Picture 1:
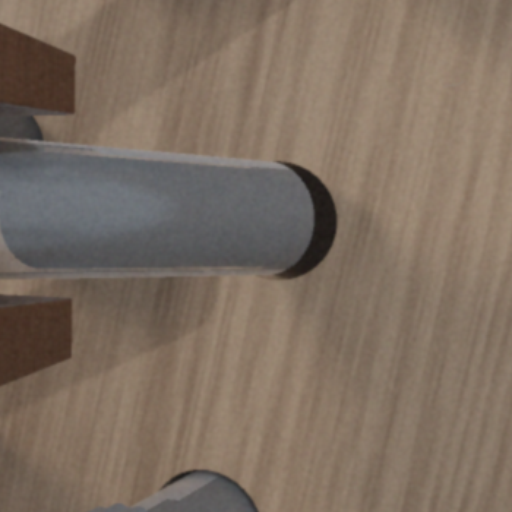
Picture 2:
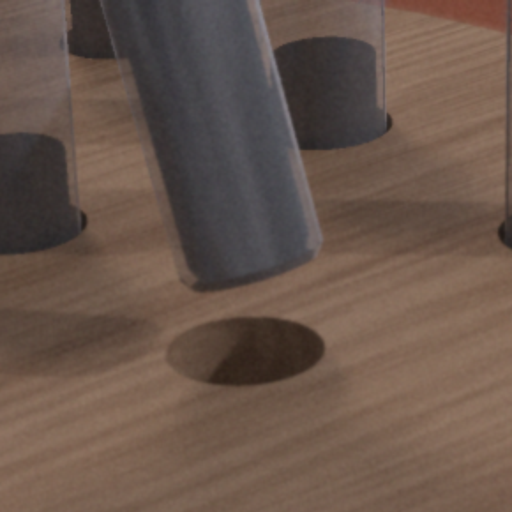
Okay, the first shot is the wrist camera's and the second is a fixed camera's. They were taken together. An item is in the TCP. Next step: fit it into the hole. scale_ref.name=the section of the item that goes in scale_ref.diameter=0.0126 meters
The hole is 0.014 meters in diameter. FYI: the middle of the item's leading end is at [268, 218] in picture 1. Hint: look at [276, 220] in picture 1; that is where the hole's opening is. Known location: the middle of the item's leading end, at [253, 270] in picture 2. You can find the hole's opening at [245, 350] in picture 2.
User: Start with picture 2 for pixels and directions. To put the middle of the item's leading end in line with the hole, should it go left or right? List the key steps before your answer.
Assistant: Tip at [253, 270], hole at [245, 350]
Gap along the axis ≈ 7.8 mm
Pushed straight in, it lands at [257, 352]
Its miss has a component of 12.1 px right
Scale that way ≈ 11.51 px/mm
Offset = 12.1 / 11.51 = 1.1 mm
Final answer: Left
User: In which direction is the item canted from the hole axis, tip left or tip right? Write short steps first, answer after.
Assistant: Tip at [253, 270]
20 mm back along its center line: [191, 43]
If it were straight, that would be at [244, 46]
The difference has a component of 53.4 px left
At about 12.11 px/mm, that's 53.4 / 12.11 = 4.4 mm
Its tail end leans asin(4.4 / 20) = 13° that way, so its tip points right
Final answer: Right
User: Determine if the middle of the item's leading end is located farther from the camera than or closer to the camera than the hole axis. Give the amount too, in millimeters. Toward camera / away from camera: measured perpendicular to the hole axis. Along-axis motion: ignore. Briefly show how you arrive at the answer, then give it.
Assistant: Picture 2: tip at [253, 270], hole at [245, 350]
Picture 1: tip at [268, 218], hole at [276, 220]
Let g be the gap along the axis, d the offset away from picture 2's camera, and s the offset to the right in picture 2
s ≈ 1.1 mm
In picture 2 it looks 6.8 mm out along the axis: 0.9 g + 0.43 d = 6.8
In picture 1 it looks -0.3 mm across the axis (down is positive): -0.76 d - 0.65 s = -0.3
Solving: g = 7.8 mm, d = -0.5 mm
Final answer: Closer, 0.5 mm
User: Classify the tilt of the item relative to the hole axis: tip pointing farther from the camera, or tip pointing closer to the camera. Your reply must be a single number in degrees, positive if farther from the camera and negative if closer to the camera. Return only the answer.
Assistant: -13
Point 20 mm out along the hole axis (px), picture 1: [226, 221]
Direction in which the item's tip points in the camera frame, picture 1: [0.72, 0.05, 0.69]
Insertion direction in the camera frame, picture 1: [0.47, 0.04, 0.88]
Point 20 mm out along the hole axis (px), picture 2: [235, 134]
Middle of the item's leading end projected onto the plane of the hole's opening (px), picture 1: [286, 218]
